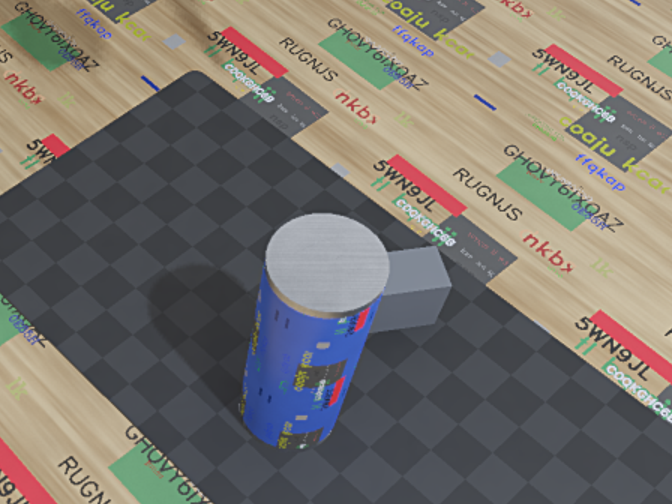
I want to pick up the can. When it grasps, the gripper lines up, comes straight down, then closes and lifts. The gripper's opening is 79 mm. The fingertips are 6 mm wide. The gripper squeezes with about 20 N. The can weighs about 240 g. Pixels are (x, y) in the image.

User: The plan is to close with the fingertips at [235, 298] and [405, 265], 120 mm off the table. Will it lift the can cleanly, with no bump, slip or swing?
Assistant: Yes.
